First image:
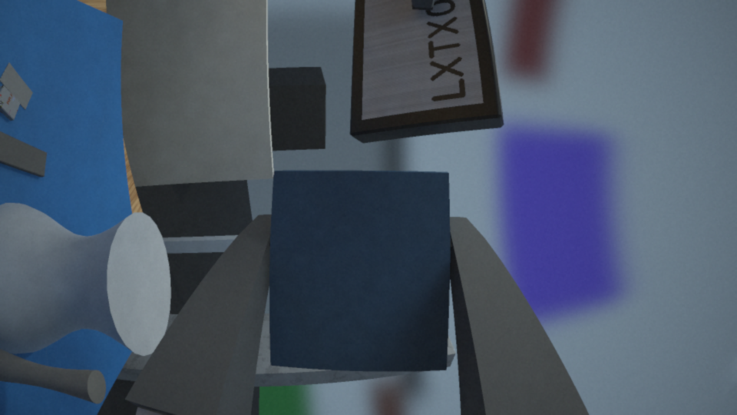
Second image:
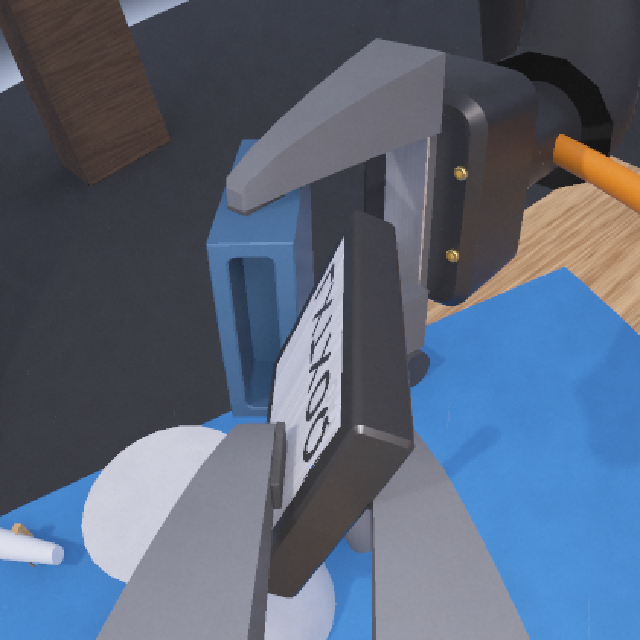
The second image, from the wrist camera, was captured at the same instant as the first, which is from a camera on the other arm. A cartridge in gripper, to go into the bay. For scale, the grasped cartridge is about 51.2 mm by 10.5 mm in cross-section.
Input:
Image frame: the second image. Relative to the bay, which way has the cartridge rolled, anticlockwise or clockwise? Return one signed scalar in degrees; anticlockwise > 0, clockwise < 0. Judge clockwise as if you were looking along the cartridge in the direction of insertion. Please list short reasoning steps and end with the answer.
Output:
Across its leading end, its midline runs from (312, 294) to (346, 306)
Matched to the bay, that would run from (311, 300) to (347, 300)
So it's rolled about 25° clockwise
Answer: -25
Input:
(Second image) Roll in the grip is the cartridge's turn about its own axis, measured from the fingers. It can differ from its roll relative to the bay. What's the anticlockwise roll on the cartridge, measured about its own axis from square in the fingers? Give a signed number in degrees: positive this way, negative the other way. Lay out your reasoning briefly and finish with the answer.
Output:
Across its leading end, its midline runs from (312, 294) to (346, 306)
Square in the fingers, that would run from (311, 300) to (347, 300)
So it's rolled about 25° clockwise
Answer: -25
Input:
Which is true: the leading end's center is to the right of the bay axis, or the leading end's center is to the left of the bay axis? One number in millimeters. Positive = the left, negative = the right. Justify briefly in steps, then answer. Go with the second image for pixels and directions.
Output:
Leading end at (329, 300), bay at (258, 339)
Gap along the axis ≈ 11.3 mm
Pushed straight in, it lands at (330, 274)
Its miss has a component of 64.3 px to the right
Scale that way ≈ 3.8 px/mm
Offset = 64.3 / 3.8 = 16.9 mm
Answer: -16.9
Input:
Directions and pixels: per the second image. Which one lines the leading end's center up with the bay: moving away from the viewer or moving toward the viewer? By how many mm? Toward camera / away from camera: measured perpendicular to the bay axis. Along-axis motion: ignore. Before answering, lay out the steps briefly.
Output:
The second image: leading end at (329, 300), bay at (258, 339)
The first image: leading end at (424, 130), bay at (361, 177)
Let g be the gap along the axis, d the offset away from the second image's camera, and s the offset to the right in the second image
s ≈ 16.9 mm
In the second image it looks -12.2 mm out along the axis: 0.64 g + 0.77 d - 0.05 s = -12.2
In the first image it looks 15.6 mm out along the axis: 0.98 g - 0.04 d + 0.21 s = 15.6
Solving: g = 11.3 mm, d = -24.1 mm
Answer: away, 24.1 mm
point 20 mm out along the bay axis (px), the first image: (362, 126)
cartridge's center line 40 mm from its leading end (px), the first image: (420, 31)
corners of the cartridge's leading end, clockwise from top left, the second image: (356, 211), (392, 225), (307, 375), (276, 365)
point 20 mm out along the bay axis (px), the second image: (250, 389)
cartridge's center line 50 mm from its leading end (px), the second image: (322, 457)
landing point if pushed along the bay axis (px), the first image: (425, 164)
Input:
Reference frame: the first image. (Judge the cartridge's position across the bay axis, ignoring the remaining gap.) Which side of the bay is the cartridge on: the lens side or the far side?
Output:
the lens side
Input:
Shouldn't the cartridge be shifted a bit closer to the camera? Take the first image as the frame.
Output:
No
